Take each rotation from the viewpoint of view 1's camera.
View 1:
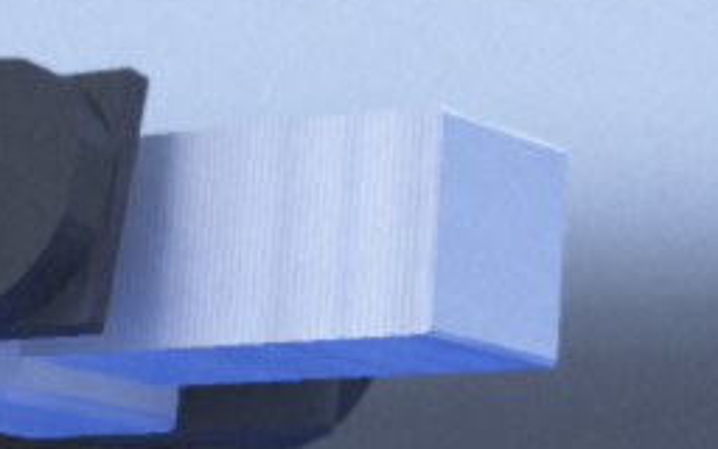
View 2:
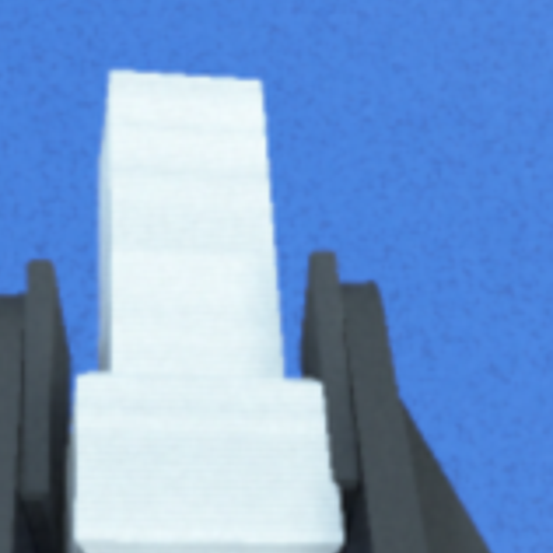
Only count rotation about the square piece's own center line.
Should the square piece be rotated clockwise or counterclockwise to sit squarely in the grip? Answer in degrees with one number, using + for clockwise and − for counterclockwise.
8
